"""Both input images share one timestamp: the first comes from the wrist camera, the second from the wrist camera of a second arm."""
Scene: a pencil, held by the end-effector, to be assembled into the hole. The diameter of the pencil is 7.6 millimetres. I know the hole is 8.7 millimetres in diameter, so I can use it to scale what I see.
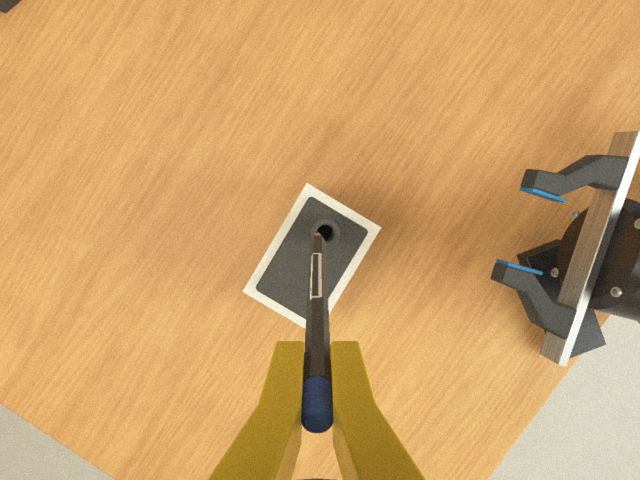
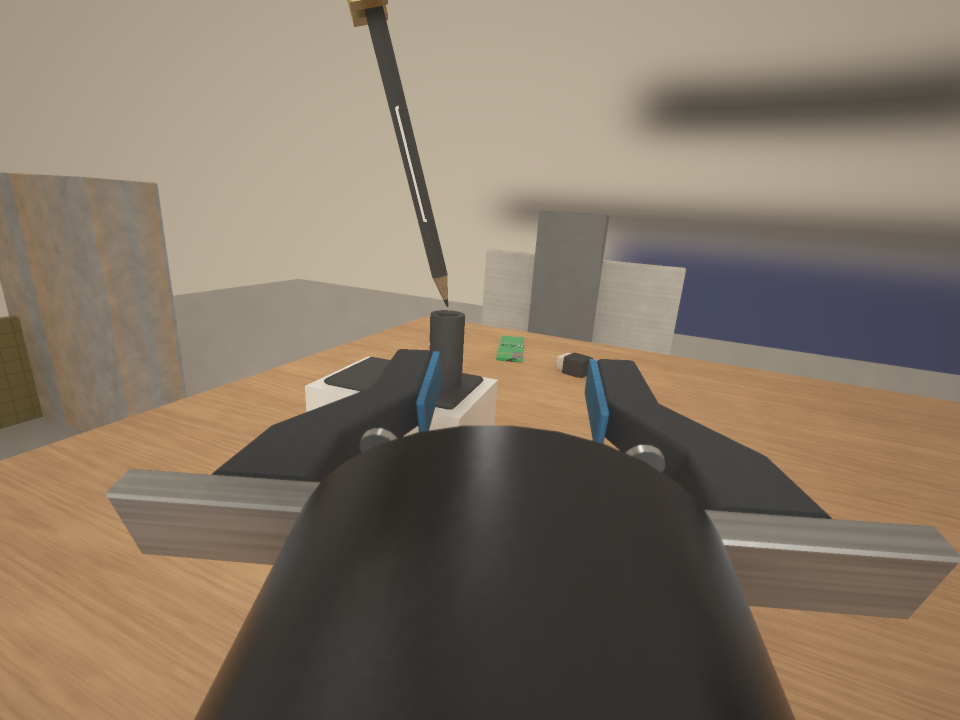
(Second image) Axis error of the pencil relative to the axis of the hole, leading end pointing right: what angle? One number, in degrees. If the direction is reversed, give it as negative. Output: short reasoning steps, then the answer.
Leading end at [447, 306]
50 mm back along its center line: [417, 187]
If it were straight, that would be at [452, 185]
The difference has a component of 34.4 px left
At about 2.5 px/mm, that's 34.4 / 2.5 = 13.8 mm
Its tail end leans asin(13.8 / 50) = 16° that way, so its leading end points right
Answer: 16
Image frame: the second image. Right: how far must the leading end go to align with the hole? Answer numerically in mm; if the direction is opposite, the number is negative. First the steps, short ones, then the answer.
Leading end at [447, 306], hole at [447, 313]
Gap along the axis ≈ 2.3 mm
Pushed straight in, it lands at [447, 311]
Its miss has a component of 0.7 px left
Scale that way ≈ 2.3 px/mm
Offset = 0.7 / 2.3 = 0.3 mm
Answer: 0.3
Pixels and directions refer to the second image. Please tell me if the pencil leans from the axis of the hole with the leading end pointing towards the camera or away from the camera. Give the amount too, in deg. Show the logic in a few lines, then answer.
If it were straight, the pencil would be seen about 79° from end-on
It's seen about 77° from end-on
Its tail end leans 79 - 77 = 2° towards the camera, so its leading end points away from the camera
Answer: away, 2°
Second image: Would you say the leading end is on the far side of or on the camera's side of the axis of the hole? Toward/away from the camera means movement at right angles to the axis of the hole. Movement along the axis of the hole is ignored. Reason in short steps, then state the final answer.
Leading end at [447, 306], hole at [447, 313]
Gap along the axis ≈ 2.3 mm
Pushed straight in, it lands at [447, 311]
Its miss has a component of 1.8 px away from the camera
Scale that way ≈ 0.48 px/mm
Offset = 1.8 / 0.48 = 3.8 mm
Answer: far side
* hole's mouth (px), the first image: [325, 233]
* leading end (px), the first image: [317, 232]
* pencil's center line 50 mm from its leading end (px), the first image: [317, 272]
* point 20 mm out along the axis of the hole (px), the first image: [325, 235]
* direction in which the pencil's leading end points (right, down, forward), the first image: [0.00, -0.34, 0.94]
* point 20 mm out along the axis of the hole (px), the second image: [449, 266]
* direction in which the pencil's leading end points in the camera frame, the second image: [0.21, 0.91, 0.35]
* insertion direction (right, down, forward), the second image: [-0.06, 0.95, 0.30]
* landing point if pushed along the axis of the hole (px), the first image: [317, 232]
